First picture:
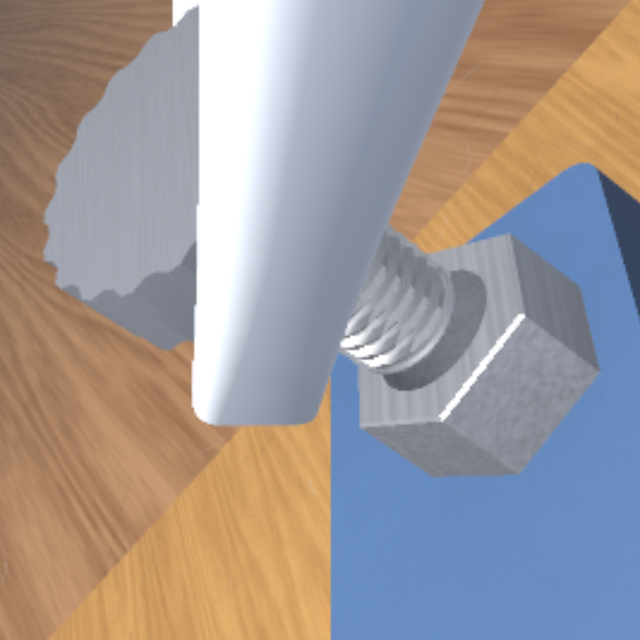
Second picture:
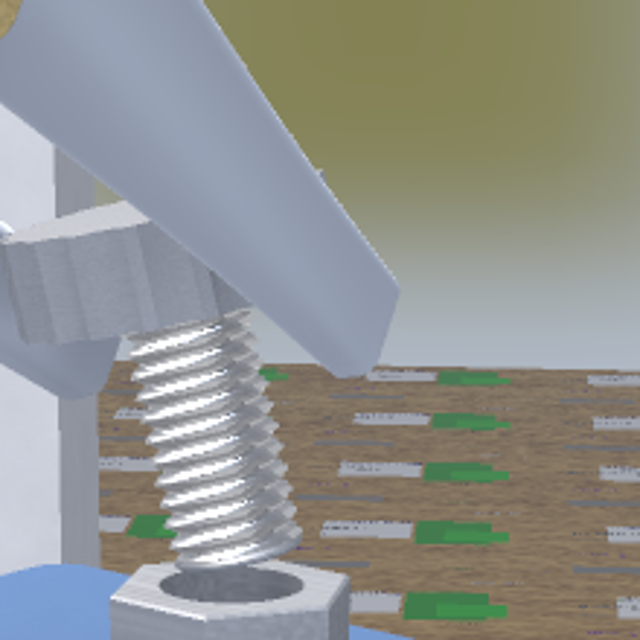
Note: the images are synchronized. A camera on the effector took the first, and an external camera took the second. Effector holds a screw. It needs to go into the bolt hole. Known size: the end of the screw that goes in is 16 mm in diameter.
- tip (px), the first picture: (404, 318)
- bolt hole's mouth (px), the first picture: (431, 329)
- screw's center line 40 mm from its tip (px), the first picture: (175, 150)
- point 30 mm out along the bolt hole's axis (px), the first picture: (245, 194)
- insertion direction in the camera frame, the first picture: [0.80, 0.55, 0.26]
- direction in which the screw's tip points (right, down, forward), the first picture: [0.74, 0.49, 0.46]
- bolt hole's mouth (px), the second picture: (231, 584)
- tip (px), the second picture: (239, 555)
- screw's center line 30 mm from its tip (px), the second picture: (183, 307)
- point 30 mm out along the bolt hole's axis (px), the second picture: (231, 333)
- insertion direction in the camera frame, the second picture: [-0.01, 0.97, 0.25]
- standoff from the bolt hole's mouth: 3.4 mm
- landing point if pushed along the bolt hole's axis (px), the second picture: (239, 583)
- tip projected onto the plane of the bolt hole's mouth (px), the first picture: (424, 333)

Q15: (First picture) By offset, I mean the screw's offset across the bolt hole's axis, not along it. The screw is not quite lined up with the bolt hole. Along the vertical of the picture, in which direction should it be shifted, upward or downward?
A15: Upward

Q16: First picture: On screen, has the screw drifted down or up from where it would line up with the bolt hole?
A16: Down

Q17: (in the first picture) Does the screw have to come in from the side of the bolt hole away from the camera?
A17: Yes

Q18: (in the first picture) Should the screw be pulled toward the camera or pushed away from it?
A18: pulled

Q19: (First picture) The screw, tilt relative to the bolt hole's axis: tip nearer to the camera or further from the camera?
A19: further

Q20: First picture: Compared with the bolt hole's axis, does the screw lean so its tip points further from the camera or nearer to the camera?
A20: further
